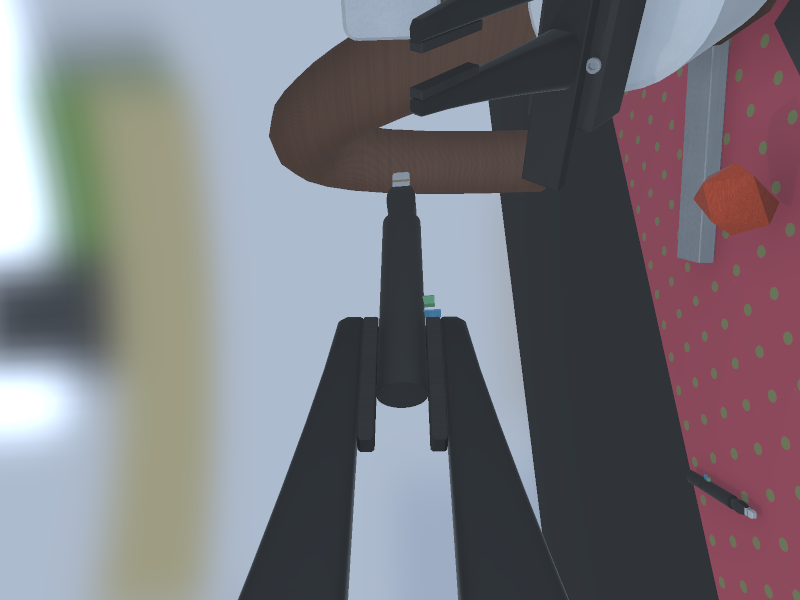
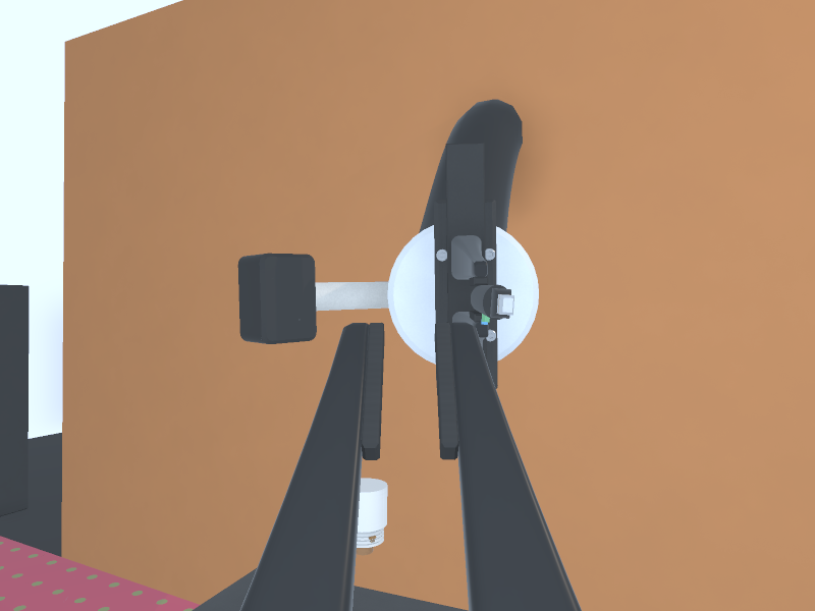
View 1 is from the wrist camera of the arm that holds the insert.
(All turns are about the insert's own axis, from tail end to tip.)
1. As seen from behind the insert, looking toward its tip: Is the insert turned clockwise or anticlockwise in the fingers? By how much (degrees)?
Anticlockwise, 5°
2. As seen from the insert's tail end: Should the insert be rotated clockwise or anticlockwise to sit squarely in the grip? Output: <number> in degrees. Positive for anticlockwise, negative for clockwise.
-5
